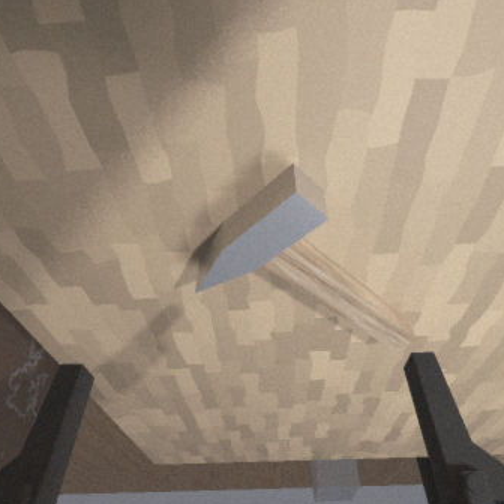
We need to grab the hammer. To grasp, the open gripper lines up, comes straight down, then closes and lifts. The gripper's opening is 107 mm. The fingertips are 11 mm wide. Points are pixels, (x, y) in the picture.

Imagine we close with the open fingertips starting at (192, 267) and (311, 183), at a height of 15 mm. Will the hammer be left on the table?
Yes
